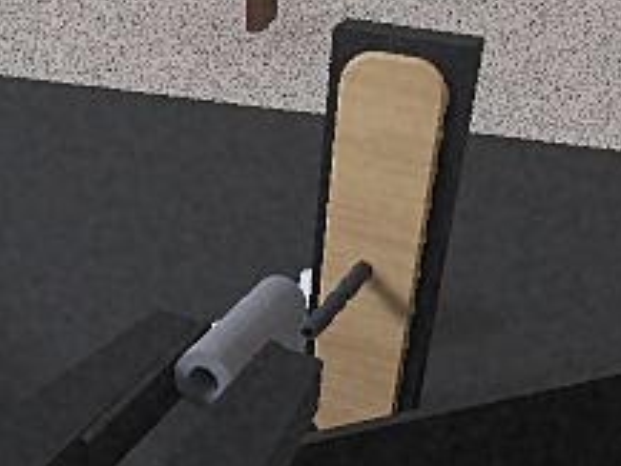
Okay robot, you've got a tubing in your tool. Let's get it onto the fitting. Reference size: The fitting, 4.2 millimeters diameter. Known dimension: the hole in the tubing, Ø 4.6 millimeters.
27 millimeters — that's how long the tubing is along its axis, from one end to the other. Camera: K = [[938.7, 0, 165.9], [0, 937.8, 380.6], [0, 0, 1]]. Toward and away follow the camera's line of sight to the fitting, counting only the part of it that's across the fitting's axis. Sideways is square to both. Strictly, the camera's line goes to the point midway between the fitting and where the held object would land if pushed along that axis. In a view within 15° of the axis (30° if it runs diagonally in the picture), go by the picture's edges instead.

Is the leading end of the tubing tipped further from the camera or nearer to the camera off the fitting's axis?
further
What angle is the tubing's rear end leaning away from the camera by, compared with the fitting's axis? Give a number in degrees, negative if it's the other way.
-5
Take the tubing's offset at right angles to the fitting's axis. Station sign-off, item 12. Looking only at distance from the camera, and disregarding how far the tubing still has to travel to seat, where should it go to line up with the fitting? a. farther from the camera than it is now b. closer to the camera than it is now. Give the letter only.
a
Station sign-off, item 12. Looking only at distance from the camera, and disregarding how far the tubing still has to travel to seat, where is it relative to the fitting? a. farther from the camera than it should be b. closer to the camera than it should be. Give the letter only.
b
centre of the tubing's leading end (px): (281, 301)
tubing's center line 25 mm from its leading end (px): (208, 375)
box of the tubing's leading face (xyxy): [255, 275, 308, 327]
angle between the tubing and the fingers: 5°
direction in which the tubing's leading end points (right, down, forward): [0.48, -0.46, 0.74]
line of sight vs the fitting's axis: 39°
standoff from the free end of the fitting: 26.0 mm
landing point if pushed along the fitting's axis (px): (346, 233)
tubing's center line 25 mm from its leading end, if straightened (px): (201, 385)
